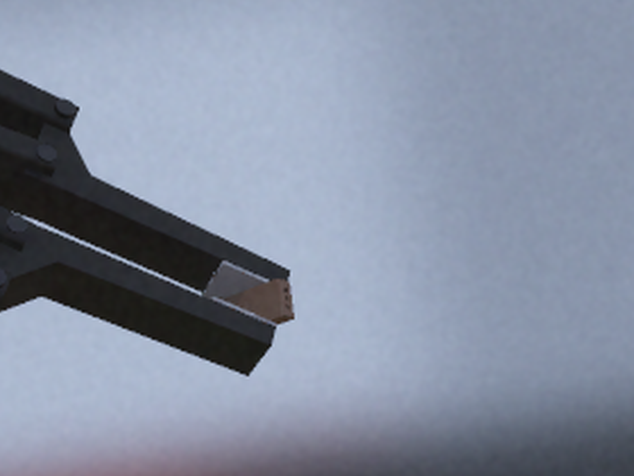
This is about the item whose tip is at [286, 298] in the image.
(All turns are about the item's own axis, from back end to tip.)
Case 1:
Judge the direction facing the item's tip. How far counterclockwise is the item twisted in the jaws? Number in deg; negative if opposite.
29
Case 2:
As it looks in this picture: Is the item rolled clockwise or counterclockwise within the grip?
counterclockwise
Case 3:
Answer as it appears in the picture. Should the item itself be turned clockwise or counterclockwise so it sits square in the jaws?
clockwise
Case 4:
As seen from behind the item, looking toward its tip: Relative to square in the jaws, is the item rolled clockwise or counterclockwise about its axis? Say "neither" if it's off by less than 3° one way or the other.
clockwise
